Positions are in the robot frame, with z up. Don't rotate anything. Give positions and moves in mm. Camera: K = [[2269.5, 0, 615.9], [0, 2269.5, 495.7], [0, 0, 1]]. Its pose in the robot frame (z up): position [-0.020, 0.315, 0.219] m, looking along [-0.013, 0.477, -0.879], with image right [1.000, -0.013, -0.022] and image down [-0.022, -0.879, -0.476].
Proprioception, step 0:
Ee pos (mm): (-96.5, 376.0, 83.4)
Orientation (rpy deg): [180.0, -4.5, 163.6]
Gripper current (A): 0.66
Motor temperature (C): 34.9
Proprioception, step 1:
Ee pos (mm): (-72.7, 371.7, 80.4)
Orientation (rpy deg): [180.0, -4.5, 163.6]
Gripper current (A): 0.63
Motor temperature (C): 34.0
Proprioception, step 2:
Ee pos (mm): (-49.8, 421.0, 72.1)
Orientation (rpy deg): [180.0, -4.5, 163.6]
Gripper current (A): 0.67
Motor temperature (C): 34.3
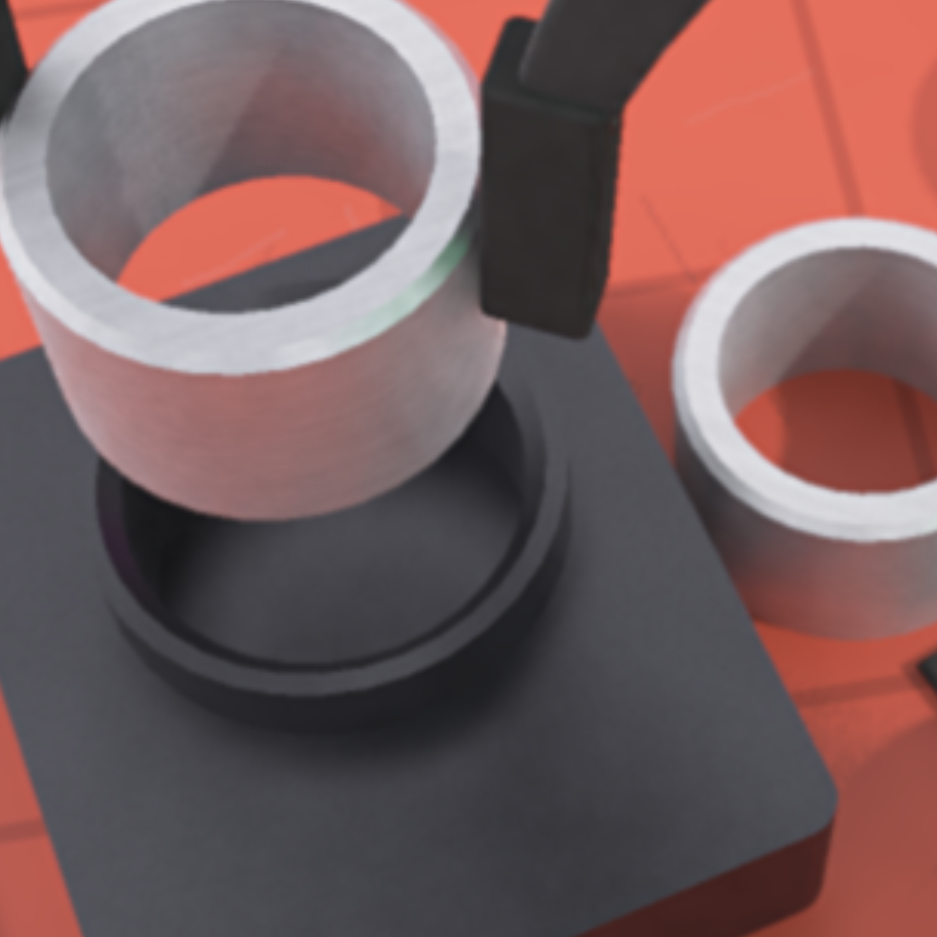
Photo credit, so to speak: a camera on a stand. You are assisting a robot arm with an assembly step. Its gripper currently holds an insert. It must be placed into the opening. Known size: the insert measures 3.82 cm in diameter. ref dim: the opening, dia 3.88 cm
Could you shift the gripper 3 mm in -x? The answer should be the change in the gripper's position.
(-3.0, 0.0, 0.0)

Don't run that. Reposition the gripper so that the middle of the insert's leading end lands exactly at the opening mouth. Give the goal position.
(-49.9, 420.8, 46.8)

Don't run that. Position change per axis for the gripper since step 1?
(22.9, 49.3, -8.3)
